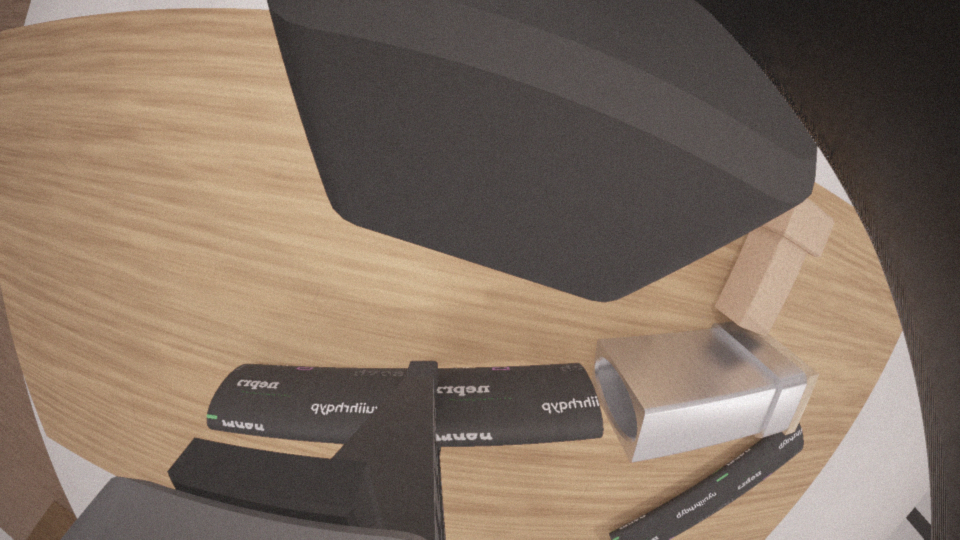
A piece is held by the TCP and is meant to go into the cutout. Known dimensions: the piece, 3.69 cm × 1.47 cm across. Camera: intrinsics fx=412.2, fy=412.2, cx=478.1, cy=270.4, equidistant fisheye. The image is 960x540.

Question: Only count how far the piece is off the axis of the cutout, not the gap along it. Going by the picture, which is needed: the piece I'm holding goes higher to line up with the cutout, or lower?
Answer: lower

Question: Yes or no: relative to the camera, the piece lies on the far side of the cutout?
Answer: No

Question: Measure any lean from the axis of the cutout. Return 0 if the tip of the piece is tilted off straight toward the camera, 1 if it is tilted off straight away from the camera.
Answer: 0
